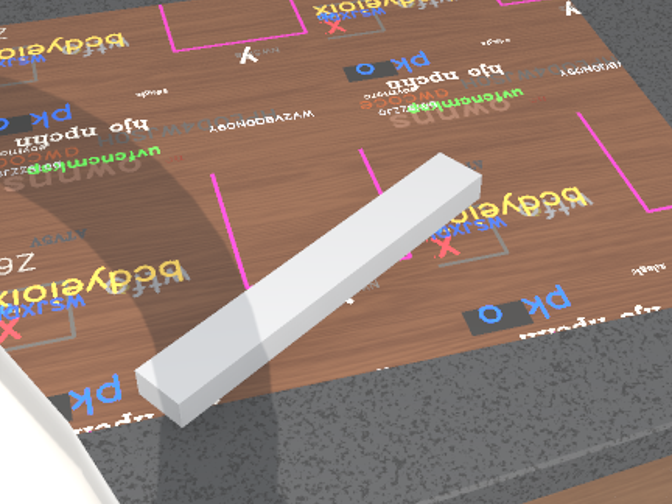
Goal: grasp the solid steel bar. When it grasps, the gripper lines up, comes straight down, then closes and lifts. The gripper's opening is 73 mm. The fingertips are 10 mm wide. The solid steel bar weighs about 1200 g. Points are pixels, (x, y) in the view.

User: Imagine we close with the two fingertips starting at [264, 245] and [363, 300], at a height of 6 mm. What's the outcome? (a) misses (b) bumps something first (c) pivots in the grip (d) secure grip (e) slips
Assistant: d
